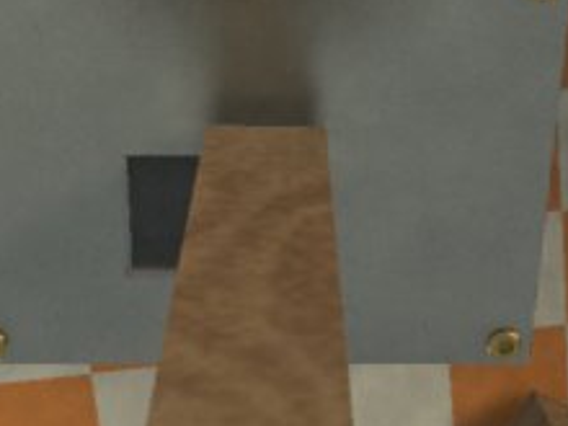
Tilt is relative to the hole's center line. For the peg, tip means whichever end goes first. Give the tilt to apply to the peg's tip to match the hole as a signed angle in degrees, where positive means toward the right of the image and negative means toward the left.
-2°
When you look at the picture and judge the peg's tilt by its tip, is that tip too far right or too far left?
The tip is too far right.
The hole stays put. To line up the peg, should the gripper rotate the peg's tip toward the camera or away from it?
Rotate the tip 3° toward the camera.
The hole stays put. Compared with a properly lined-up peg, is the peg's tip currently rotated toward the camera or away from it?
The tip is rotated 3° away from the camera.
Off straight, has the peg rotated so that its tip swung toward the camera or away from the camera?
Away from the camera
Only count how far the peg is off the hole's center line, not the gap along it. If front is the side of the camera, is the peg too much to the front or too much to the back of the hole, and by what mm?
Too much to the front, 11.2 mm.
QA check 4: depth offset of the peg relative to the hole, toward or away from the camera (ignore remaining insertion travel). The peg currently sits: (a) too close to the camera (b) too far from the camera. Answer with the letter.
a
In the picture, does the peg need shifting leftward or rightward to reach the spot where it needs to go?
It needs shifting leftward.
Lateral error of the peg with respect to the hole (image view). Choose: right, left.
Right
